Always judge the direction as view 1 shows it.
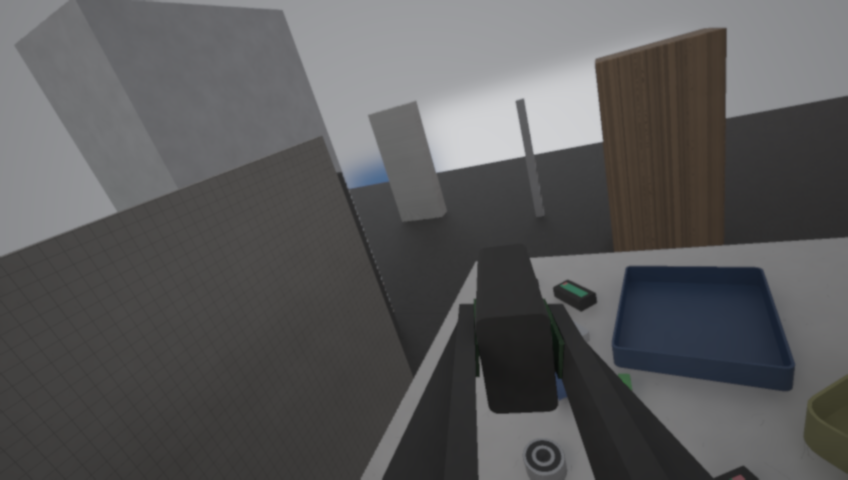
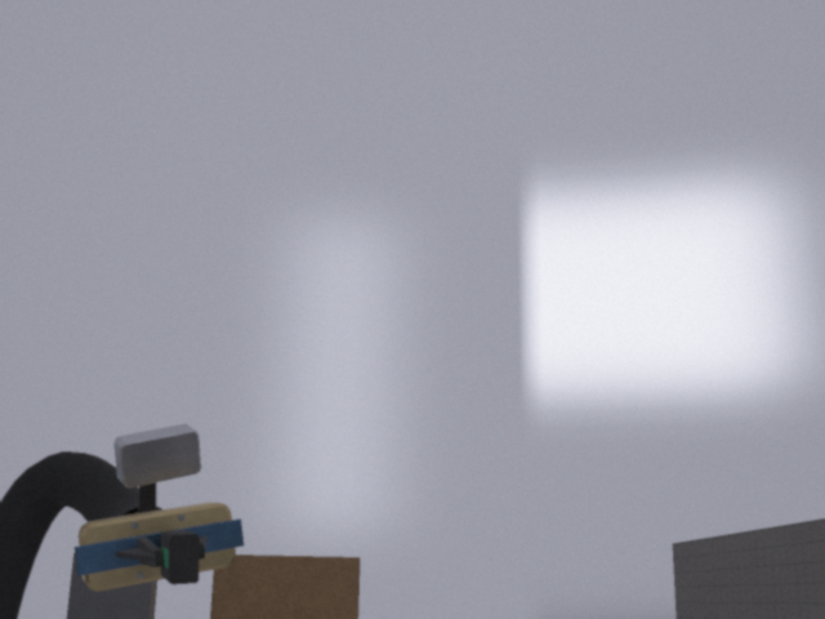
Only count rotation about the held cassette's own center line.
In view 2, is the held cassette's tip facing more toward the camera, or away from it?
Toward

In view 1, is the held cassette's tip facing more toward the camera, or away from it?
Away

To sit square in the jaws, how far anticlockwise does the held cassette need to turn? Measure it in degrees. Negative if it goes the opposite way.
-7.3
